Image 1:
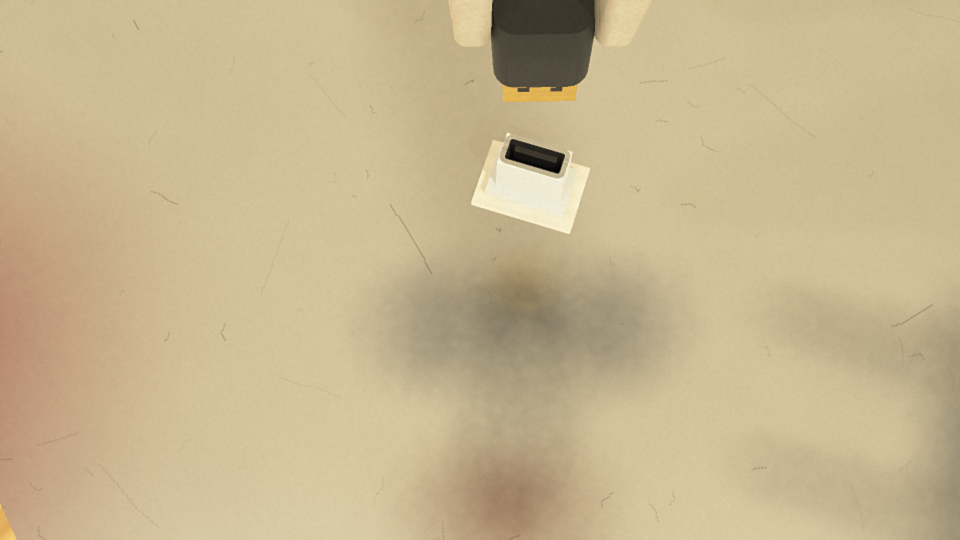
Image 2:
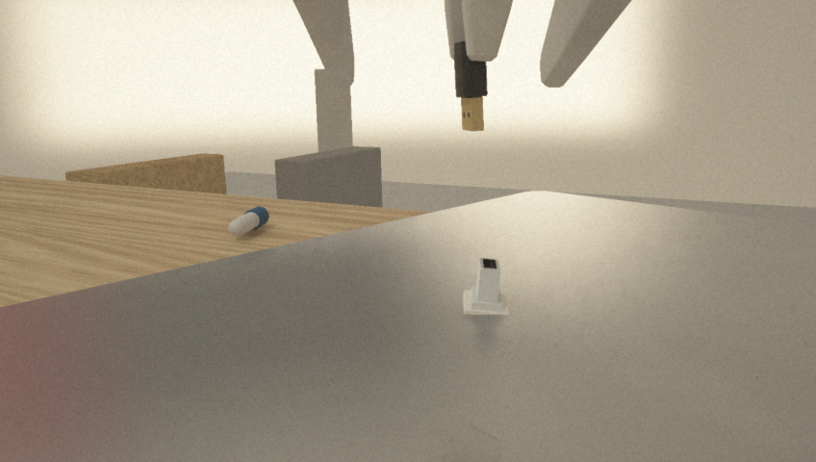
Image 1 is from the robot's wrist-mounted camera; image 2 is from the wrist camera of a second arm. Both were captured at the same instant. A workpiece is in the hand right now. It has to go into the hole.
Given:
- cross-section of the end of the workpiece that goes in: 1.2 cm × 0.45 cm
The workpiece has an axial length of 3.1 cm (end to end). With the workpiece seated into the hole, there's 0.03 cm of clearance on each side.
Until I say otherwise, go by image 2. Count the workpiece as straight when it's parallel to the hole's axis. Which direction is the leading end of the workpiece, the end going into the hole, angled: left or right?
right
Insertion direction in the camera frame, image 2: [-0.07, 0.97, 0.23]
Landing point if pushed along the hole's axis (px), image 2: (460, 261)
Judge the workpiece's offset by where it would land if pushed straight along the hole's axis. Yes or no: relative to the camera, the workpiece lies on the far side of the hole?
No
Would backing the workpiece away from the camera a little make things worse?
No
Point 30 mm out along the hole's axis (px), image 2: (497, 187)
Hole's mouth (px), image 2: (489, 263)
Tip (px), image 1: (539, 89)
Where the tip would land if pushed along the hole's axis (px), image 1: (525, 203)
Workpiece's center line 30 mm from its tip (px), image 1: (543, 9)
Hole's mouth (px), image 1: (534, 156)
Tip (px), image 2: (472, 130)
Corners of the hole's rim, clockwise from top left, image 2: (482, 258), (495, 259), (497, 269), (483, 267)
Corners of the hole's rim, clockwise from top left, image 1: (511, 138), (565, 154), (559, 174), (504, 158)
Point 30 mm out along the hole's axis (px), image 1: (543, 89)
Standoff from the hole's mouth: 50.5 mm
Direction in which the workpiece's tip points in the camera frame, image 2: [0.07, 0.97, 0.22]
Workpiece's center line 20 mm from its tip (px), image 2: (470, 74)
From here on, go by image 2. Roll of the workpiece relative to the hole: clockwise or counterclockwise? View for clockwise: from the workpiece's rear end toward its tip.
Counterclockwise
